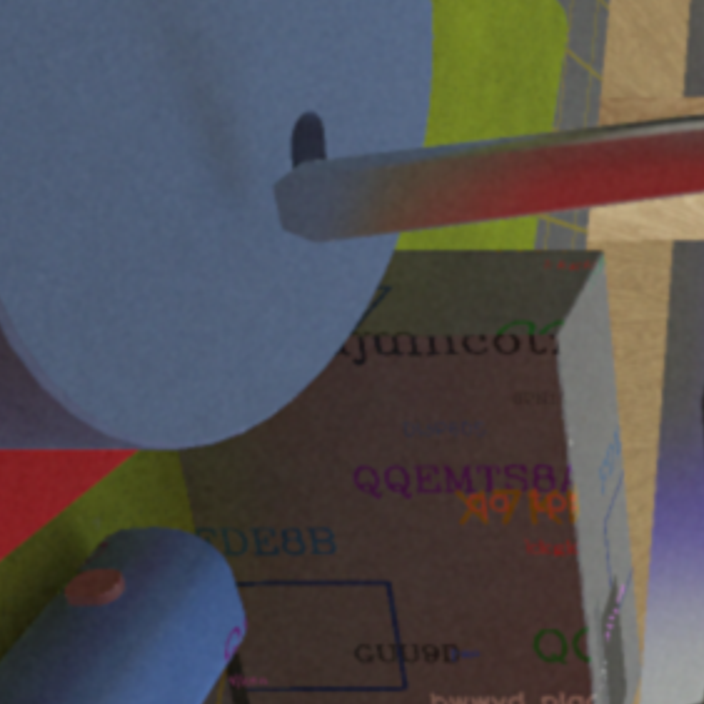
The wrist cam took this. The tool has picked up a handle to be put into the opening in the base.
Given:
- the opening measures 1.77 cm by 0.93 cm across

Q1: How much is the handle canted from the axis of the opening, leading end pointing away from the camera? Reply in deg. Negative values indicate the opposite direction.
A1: -3

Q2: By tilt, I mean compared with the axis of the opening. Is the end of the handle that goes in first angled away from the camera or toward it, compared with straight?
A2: toward

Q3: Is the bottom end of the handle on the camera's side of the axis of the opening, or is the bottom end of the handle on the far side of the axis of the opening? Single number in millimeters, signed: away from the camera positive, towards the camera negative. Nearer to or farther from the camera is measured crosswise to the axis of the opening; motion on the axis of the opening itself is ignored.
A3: -15.0

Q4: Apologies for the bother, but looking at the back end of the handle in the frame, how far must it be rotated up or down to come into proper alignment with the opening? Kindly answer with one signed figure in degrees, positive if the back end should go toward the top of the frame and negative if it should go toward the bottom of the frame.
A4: -7°

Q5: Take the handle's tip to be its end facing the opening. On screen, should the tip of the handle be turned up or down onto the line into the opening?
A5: up

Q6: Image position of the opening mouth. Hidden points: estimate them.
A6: (310, 167)

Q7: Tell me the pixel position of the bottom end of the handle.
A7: (281, 206)

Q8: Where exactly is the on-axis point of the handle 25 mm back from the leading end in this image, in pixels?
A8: (464, 183)

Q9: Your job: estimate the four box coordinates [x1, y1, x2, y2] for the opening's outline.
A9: [290, 111, 328, 223]

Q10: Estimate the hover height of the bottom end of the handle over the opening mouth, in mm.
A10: 4.8

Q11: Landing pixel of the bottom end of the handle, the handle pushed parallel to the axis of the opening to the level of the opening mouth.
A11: (246, 206)

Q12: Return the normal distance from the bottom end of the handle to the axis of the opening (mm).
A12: 16.0
